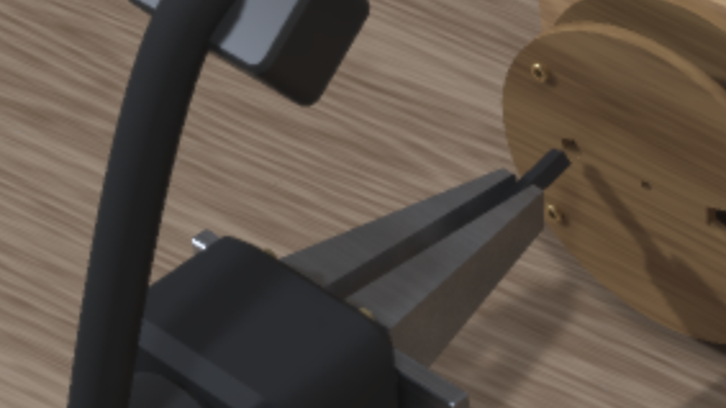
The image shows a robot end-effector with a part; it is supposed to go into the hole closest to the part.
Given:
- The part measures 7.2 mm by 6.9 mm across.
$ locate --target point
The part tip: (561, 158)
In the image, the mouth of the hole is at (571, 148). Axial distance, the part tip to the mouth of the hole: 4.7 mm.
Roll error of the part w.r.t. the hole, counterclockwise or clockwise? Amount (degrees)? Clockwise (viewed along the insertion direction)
Hard to tell from this view: probably between 26.0 deg clockwise and 16.0 deg counterclockwise. I'd look again from closer, or from another side.
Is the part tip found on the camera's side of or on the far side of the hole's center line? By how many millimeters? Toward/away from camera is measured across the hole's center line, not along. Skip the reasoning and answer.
0.0 mm
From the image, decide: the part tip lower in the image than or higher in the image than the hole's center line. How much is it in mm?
0.1 mm lower
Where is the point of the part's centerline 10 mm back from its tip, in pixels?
(538, 179)
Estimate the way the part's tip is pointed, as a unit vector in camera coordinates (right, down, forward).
[0.60, -0.66, 0.46]
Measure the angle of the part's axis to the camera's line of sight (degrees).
57.5
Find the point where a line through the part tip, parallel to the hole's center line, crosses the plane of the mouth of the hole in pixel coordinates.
(571, 148)
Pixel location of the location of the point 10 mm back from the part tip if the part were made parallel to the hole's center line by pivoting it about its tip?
(538, 179)
